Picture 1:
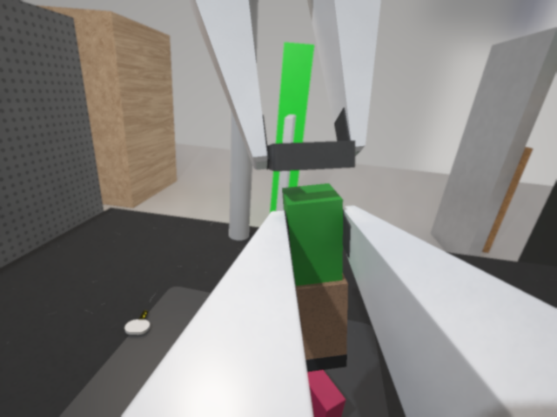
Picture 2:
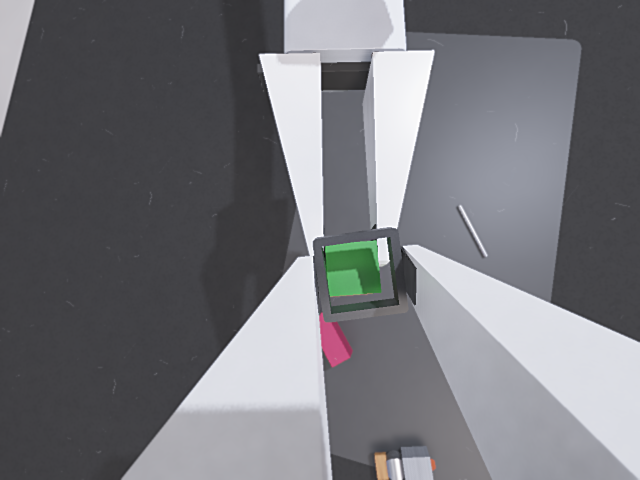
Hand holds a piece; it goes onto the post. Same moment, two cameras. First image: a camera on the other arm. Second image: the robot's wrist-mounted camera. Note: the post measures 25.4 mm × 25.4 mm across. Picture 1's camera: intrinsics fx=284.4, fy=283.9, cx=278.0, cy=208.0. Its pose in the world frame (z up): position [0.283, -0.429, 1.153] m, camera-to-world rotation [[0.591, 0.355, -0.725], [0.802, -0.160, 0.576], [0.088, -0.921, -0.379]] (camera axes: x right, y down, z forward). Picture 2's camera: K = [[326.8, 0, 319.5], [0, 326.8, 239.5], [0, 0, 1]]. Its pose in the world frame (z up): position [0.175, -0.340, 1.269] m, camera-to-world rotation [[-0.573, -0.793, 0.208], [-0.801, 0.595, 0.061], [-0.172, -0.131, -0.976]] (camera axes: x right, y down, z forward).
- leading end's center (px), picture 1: [306, 168]
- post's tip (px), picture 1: [310, 193]
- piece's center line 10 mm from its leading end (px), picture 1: [305, 146]
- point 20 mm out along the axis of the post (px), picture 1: [308, 152]
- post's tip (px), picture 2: [353, 268]
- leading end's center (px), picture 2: [358, 271]
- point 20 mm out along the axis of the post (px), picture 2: [357, 266]
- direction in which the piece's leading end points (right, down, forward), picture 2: [0.04, -0.08, 1.00]
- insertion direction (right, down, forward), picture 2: [0.01, 0.13, 0.99]
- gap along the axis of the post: 12.2 mm
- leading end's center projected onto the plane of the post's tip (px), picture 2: [355, 272]
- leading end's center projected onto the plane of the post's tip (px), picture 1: [307, 192]

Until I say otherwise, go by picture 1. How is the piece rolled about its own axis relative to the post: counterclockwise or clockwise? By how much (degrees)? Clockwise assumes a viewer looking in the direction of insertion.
4° counterclockwise

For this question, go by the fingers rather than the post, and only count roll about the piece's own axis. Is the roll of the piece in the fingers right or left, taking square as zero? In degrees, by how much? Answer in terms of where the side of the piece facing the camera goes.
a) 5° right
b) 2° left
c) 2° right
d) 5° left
c

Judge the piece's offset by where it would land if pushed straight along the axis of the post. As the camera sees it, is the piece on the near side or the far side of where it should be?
the far side

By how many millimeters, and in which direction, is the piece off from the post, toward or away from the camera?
1.8 mm away from the camera

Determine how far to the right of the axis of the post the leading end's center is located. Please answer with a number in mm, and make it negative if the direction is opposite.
-1.4

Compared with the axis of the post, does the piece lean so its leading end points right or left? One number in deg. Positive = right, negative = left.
-1

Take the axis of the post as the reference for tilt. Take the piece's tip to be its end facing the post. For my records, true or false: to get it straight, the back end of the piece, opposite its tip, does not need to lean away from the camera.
True

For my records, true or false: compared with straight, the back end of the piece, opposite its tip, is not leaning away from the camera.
False
